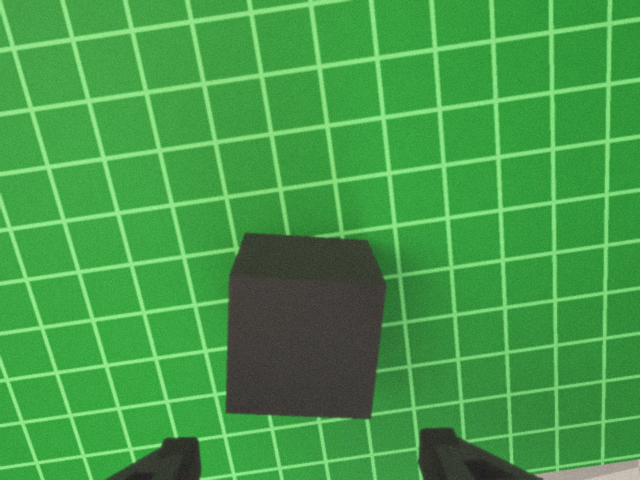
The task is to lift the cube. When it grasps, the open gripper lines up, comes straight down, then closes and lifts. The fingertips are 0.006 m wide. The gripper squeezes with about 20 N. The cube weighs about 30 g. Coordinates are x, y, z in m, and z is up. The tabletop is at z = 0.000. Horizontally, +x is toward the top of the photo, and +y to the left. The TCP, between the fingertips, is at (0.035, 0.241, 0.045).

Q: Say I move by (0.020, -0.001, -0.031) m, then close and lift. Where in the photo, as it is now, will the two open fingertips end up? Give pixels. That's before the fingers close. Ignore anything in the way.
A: (224, 299) and (401, 294)

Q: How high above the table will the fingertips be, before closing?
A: 0.014 m

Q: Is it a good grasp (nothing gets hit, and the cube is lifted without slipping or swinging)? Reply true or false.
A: true
